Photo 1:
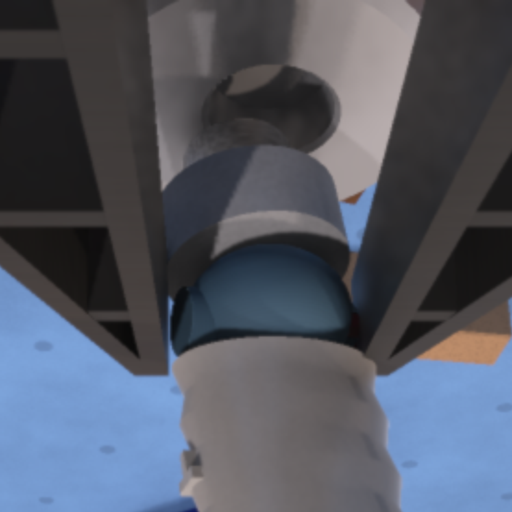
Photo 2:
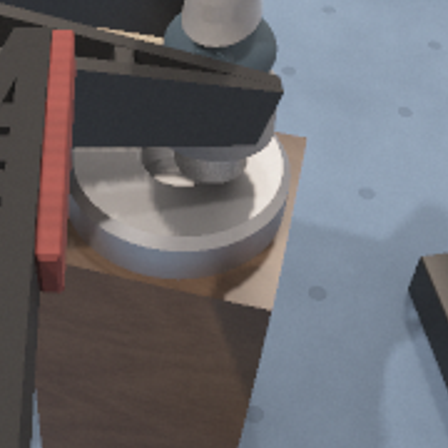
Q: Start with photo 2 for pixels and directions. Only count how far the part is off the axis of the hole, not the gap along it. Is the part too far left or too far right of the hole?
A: right
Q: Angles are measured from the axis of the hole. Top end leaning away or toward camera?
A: away
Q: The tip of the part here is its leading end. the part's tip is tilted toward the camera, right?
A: yes
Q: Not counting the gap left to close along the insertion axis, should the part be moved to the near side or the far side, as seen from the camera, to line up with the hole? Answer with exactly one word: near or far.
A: far
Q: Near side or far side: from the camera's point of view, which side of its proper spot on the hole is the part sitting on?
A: Near side
